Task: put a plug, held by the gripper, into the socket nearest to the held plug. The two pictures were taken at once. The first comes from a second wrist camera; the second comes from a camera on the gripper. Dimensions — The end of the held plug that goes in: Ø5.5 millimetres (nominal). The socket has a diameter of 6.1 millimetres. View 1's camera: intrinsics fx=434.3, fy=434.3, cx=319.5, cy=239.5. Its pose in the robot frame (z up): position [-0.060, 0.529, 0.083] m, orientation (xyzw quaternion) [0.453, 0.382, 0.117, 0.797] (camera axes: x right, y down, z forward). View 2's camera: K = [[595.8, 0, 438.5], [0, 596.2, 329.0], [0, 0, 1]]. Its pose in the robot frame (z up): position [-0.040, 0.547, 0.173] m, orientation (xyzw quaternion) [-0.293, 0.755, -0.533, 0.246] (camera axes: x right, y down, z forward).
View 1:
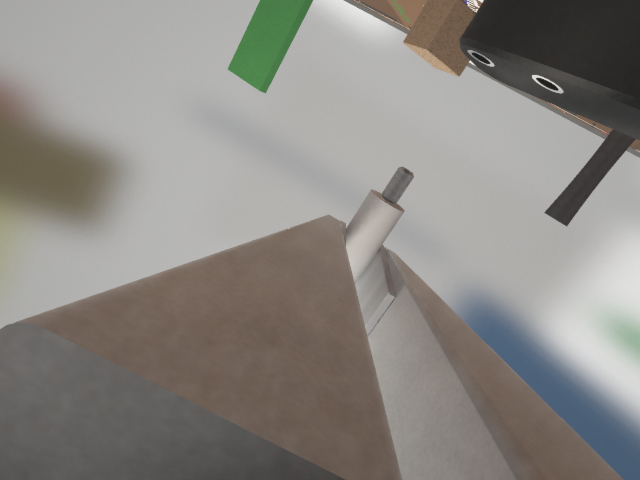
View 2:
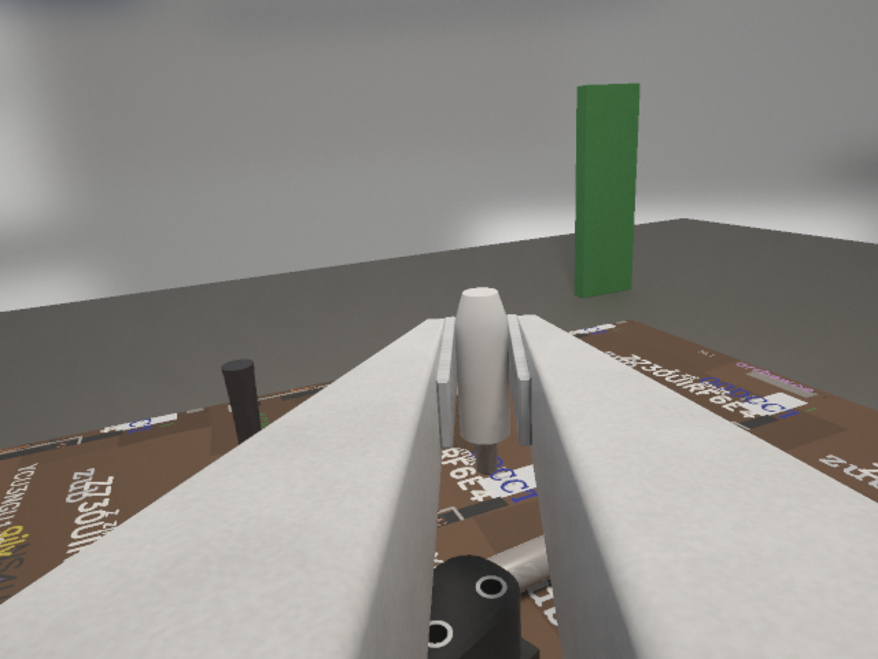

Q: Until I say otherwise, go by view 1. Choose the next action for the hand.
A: It's lined up and straight, so guide it straight in.
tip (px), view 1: [407, 169]
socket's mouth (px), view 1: [481, 58]
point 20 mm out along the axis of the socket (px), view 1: [438, 122]
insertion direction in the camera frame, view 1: [0.50, -0.81, -0.30]
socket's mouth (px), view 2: [491, 586]
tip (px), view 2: [486, 470]
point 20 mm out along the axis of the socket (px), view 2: [488, 524]
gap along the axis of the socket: 36 mm
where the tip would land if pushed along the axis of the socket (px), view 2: [491, 586]
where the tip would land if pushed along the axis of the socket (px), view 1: [481, 58]
